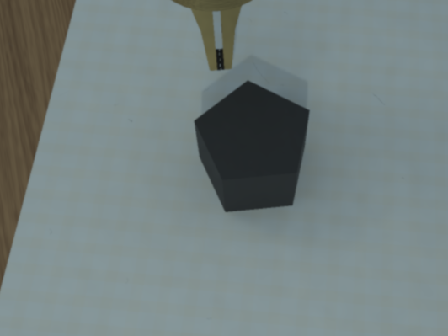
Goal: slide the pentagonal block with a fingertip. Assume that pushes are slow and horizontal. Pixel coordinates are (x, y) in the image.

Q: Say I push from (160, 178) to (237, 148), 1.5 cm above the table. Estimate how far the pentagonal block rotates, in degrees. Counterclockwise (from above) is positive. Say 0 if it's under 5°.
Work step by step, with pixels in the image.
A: In the image, it goes mostly right.
The center of mass is at (254, 150). Projected to the push's height, it's at (254, 156).
The push's line passes above the center of mass.
Pushing right, above the center of mass, turns it clockwise.
Answer: -22
